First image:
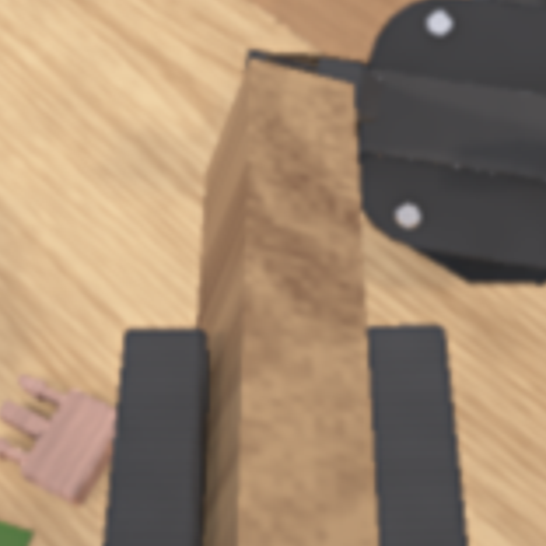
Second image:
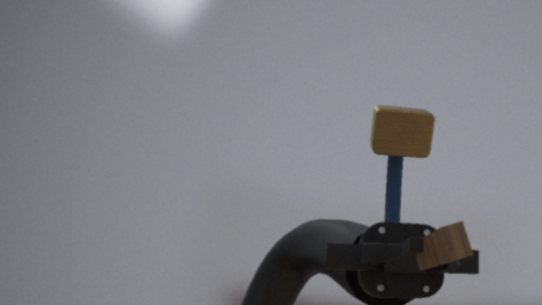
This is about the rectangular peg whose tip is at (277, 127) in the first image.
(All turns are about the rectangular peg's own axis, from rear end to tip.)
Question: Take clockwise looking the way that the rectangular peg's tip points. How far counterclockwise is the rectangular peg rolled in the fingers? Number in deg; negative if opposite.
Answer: -19
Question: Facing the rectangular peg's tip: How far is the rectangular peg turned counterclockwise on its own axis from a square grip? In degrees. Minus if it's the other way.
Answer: 19
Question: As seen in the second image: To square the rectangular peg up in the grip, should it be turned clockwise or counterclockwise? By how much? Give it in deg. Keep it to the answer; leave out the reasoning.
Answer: Clockwise, 19°
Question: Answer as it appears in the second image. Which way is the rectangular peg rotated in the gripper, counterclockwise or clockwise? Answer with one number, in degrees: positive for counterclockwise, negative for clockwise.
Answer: 19
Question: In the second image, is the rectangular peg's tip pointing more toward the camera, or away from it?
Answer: Toward
